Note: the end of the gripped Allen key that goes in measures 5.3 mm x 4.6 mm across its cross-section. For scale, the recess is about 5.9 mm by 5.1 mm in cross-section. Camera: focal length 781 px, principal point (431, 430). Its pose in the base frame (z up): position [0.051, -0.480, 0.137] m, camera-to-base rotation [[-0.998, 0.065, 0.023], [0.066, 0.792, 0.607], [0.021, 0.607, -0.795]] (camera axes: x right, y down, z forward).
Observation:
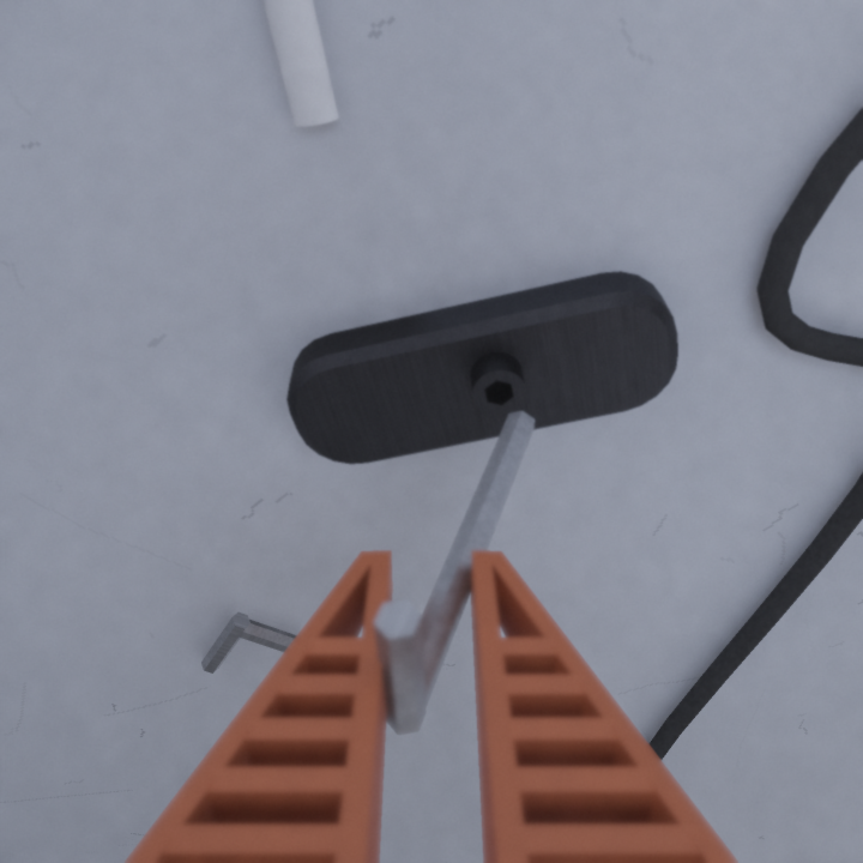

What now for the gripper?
Tilt the gripped Allen key's rear end 22.0° right, pivoting on its tip. Turn it 13.6° counterclockwise, as seen from its rear end. Shift the gripped Allen key 3.1 mm left and 1.1 mm to the far side. Then guide it straight in.
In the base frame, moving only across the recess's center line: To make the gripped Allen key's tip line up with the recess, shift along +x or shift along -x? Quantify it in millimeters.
3.0 mm +x
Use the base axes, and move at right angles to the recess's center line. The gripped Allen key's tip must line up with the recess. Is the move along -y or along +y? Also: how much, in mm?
1.5 mm +y
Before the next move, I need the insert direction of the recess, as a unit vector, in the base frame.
[0.00, 0.00, -1.00]
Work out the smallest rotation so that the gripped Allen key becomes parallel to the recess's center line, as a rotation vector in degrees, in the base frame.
[5, -22, 0]
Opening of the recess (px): (499, 393)
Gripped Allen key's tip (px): (521, 420)
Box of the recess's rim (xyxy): [484, 380, 513, 405]
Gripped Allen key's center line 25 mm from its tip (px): (478, 525)
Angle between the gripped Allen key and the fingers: 22.8°
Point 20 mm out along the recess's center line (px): (509, 461)
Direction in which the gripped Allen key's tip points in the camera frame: [0.34, -0.65, 0.68]
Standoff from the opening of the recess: 11.1 mm
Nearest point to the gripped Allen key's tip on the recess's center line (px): (504, 428)
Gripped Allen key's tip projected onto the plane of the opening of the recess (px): (515, 385)
